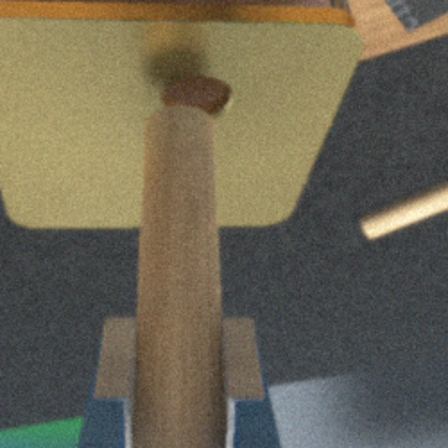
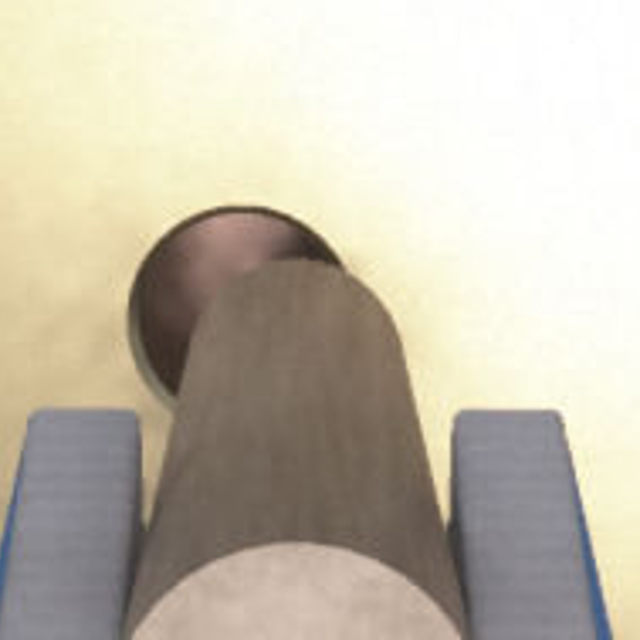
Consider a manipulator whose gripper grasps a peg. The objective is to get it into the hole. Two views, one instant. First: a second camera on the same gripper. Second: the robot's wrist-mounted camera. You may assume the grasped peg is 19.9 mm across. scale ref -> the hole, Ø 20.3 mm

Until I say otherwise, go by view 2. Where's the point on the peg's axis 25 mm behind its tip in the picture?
(296, 432)
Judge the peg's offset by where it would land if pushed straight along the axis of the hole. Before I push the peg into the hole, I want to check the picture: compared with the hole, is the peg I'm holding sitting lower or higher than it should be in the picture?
lower
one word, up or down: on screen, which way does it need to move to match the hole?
up
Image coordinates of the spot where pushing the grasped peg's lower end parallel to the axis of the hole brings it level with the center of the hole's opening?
(301, 343)
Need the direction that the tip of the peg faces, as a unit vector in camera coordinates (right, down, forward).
[0.00, 0.05, 1.00]
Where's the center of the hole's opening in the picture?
(242, 321)
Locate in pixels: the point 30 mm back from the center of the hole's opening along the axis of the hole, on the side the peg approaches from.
(216, 393)
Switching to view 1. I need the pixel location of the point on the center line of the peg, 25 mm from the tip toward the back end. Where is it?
(179, 203)
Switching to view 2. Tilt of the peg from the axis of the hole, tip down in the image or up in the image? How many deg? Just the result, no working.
Down, 1 degree
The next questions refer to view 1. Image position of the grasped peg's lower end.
(179, 126)
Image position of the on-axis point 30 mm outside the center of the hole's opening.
(203, 186)
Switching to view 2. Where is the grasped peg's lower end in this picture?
(296, 368)
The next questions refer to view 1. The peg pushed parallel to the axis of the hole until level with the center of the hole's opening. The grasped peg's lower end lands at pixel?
(177, 96)
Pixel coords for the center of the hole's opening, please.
(196, 100)
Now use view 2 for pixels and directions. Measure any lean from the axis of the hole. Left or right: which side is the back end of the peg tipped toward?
Right
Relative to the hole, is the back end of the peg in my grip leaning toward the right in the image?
Yes
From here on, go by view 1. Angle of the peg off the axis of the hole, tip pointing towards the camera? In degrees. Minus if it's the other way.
+1
